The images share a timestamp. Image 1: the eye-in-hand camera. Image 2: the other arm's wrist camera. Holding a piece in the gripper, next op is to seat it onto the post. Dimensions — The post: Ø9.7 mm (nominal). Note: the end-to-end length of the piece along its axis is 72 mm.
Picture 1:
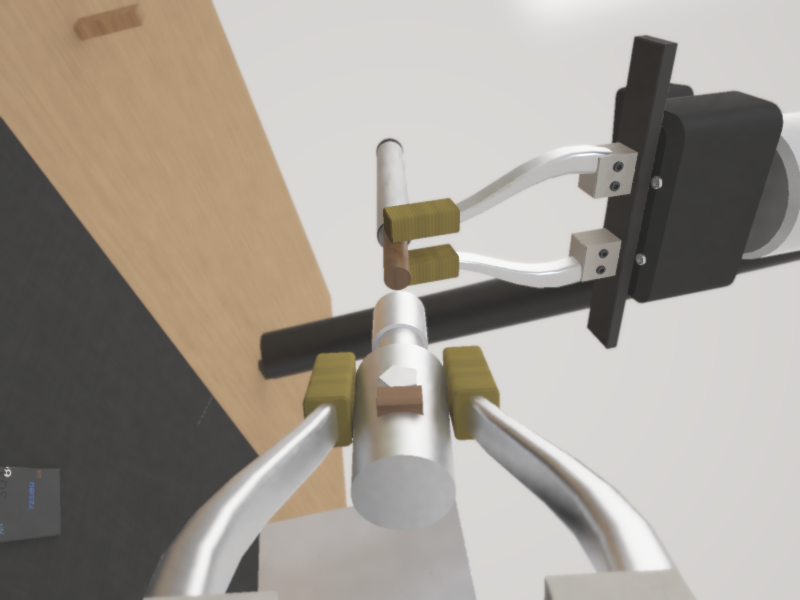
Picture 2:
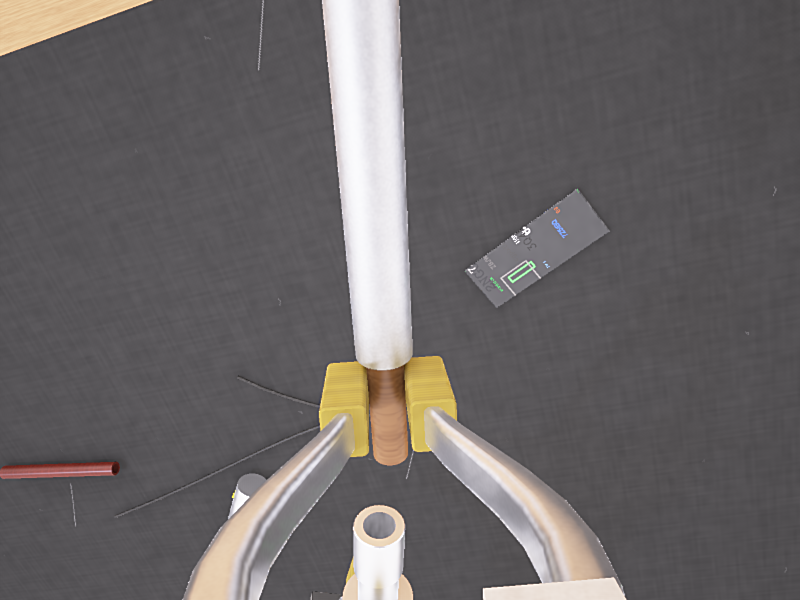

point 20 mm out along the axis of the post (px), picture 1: [399, 310]
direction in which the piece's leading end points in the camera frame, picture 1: [-0.01, -0.48, 0.87]
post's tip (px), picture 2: [390, 452]
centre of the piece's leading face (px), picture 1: [399, 313]
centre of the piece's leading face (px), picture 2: [379, 525]

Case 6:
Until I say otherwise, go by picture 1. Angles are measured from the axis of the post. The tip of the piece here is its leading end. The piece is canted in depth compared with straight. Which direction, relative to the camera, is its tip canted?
Away from the camera
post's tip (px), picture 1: [397, 278]
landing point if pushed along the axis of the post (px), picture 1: [396, 266]

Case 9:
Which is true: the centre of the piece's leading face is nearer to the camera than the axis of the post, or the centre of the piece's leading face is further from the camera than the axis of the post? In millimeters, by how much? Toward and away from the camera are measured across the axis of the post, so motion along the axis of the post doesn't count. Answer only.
nearer, 5 mm
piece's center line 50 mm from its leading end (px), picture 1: [401, 420]
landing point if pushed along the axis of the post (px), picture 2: [373, 454]
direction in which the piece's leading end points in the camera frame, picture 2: [0.03, -0.87, -0.49]
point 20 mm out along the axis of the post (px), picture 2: [394, 503]

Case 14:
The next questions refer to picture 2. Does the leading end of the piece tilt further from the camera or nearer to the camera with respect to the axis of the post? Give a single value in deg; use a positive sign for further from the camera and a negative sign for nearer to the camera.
-1
